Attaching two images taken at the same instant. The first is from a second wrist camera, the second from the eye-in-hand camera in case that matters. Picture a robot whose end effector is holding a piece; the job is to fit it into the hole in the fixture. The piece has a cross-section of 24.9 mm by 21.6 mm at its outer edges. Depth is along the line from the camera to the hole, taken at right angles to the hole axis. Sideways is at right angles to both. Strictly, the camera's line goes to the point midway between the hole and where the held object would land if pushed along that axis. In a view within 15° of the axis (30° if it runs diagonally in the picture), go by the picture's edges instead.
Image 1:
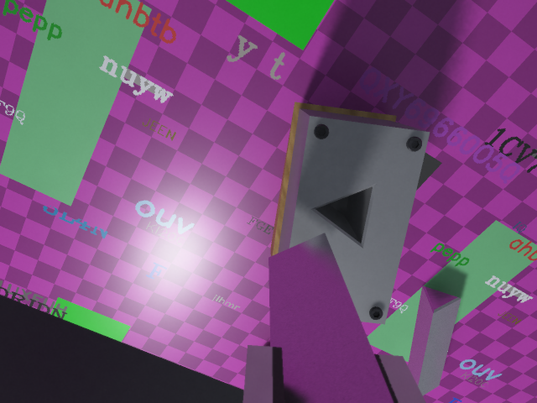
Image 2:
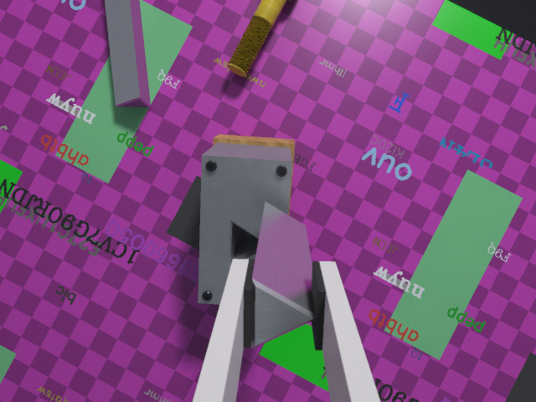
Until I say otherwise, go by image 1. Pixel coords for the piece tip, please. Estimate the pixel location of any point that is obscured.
[303, 258]
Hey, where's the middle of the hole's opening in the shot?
[350, 214]
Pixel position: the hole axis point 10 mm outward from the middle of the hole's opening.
[354, 221]
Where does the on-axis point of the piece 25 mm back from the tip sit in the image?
[309, 287]
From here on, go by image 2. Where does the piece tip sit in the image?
[278, 223]
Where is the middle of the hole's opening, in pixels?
[244, 245]
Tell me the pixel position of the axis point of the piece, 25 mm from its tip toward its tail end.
[277, 239]
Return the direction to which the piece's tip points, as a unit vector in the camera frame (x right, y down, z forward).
[0.04, -0.25, 0.97]
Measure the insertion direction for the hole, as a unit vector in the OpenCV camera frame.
[0.03, -0.25, 0.97]
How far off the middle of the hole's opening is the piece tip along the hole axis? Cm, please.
1.12 cm
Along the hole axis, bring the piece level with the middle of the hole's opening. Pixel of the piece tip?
[278, 217]
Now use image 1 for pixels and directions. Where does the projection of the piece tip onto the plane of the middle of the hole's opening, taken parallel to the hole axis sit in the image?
[301, 248]
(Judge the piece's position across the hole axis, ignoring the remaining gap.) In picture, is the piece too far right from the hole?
No
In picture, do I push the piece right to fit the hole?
Yes
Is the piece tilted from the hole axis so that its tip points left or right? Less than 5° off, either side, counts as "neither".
neither
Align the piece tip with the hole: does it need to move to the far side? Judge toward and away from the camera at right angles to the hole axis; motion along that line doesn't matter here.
no
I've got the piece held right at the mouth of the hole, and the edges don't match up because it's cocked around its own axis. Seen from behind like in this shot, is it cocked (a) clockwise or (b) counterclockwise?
b
